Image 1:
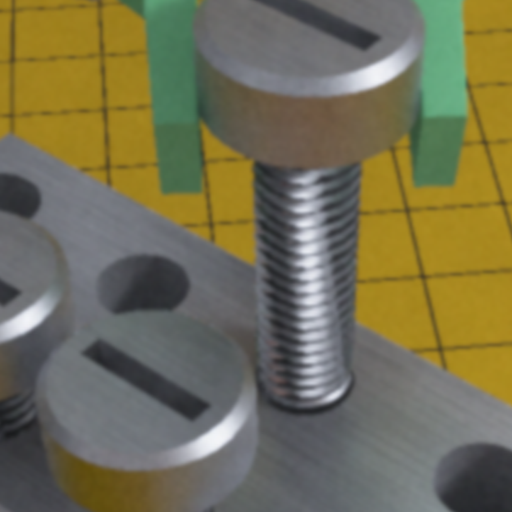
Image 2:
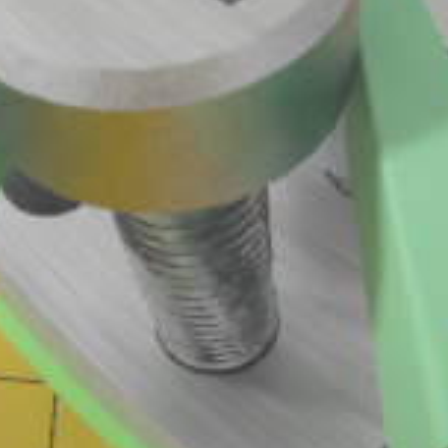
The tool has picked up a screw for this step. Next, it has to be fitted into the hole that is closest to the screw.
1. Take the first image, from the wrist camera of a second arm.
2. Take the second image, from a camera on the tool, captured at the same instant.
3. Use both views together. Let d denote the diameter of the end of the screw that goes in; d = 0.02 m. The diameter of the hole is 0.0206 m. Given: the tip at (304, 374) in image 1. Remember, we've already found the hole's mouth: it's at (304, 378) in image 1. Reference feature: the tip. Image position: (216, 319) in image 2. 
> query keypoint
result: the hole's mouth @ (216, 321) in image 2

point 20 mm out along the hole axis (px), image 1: (305, 307)
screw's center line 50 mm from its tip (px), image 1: (307, 181)
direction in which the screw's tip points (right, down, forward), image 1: [-0.02, 0.62, 0.78]
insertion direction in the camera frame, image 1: [-0.01, 0.63, 0.78]
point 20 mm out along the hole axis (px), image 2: (206, 272)
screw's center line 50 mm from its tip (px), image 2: (181, 154)
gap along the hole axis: 1.2 mm
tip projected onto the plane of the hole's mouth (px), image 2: (216, 322)
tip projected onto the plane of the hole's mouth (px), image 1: (304, 378)
